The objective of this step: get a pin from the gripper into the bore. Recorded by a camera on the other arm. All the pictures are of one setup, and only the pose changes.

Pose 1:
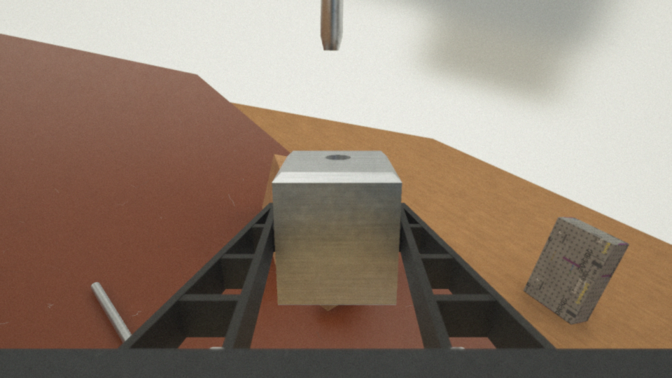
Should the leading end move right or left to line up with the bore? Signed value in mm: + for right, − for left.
1.8
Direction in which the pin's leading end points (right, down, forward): [-0.02, 0.95, 0.32]

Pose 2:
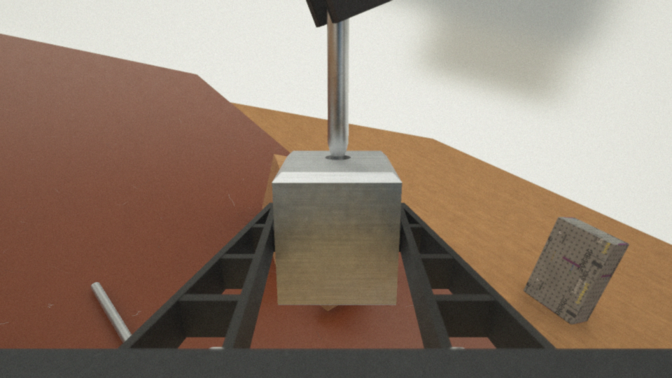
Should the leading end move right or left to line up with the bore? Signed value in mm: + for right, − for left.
0.0
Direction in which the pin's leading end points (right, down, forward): [0.00, 0.96, 0.29]

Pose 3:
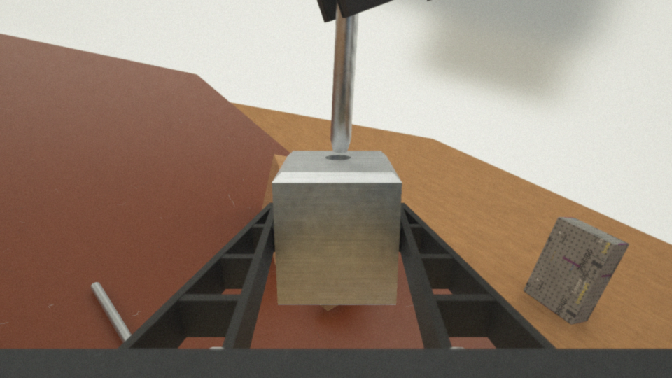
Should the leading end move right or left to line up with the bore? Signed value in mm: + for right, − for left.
-0.6
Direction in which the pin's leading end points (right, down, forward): [-0.05, 0.93, 0.36]

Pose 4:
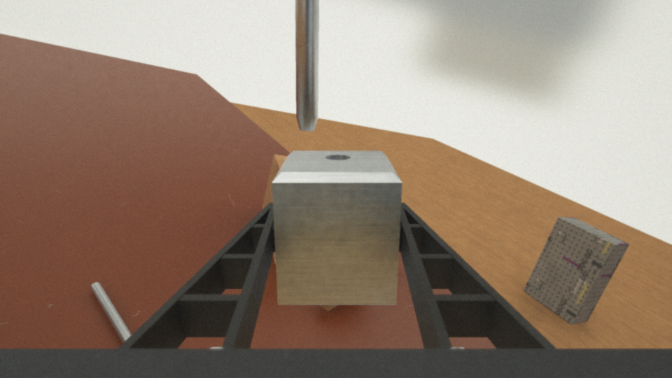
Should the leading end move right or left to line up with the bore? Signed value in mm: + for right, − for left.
8.5
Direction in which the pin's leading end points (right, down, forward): [-0.03, 0.94, 0.34]

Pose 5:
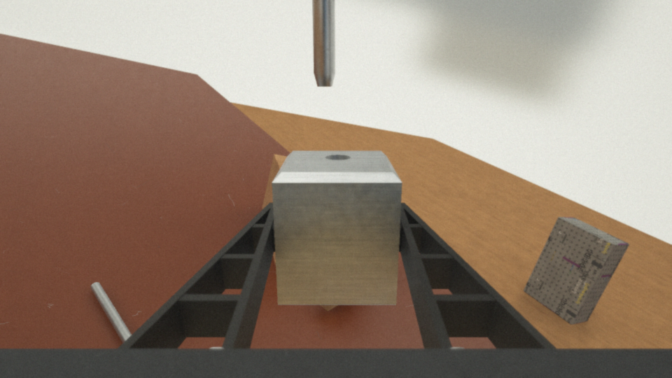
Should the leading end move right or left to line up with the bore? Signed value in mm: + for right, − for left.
3.6
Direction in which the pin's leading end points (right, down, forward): [0.01, 0.95, 0.30]

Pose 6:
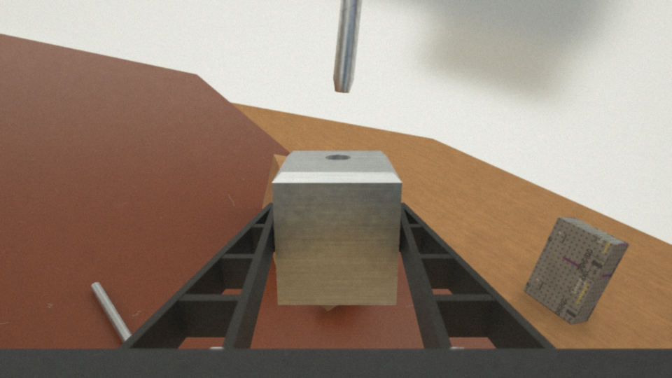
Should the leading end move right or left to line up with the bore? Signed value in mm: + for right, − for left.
-1.1
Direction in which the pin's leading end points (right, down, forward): [-0.10, 0.99, 0.14]

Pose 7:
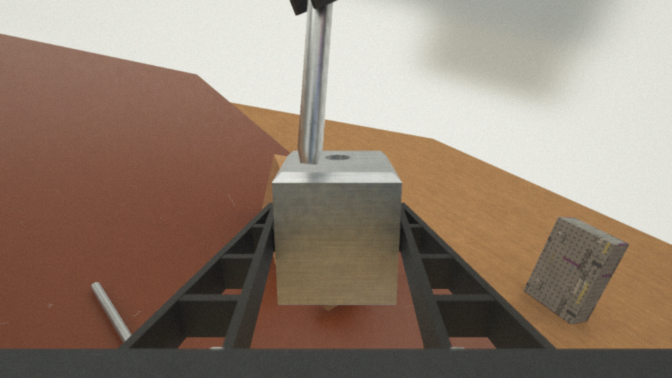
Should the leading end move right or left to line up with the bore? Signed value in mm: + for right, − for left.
7.5
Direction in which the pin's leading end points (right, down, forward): [-0.07, 1.00, 0.03]
